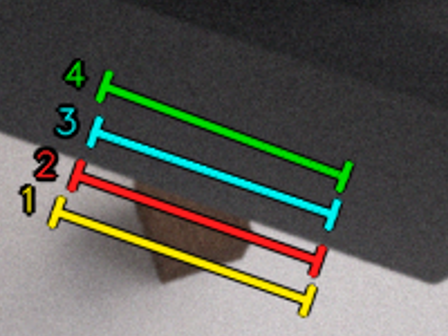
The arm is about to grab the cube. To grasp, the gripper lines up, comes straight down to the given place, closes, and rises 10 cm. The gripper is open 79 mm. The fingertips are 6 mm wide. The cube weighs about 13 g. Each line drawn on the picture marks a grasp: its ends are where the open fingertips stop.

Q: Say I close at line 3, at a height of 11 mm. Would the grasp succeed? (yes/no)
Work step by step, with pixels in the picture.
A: Open fingertips: [94, 131] and [332, 214]
Way in: clear.
The fingers overlap it by 17 mm from their tips.
They meet a corner or a slope.
That's too steep for friction to hold.
Answer: no
